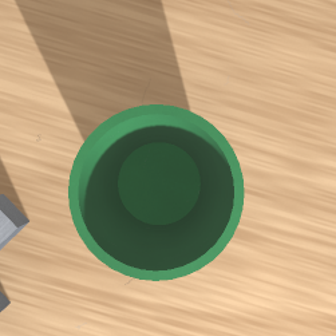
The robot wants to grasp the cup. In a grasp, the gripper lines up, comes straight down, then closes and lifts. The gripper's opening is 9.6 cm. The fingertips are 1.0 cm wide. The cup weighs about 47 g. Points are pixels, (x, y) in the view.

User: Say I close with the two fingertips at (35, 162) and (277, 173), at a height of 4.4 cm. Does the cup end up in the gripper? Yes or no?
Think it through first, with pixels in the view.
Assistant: Way in: clear.
The fingers overlap it by 4.2 cm from their tips.
Width at the pads: 5.8 cm
Once gripped, the pads press on it about 5° from head-on.
Weight: about 47 g
Center of mass: (157, 187), 0.8 cm horizontally from the middle of where it's gripped
The pads can hold that.
Answer: Yes
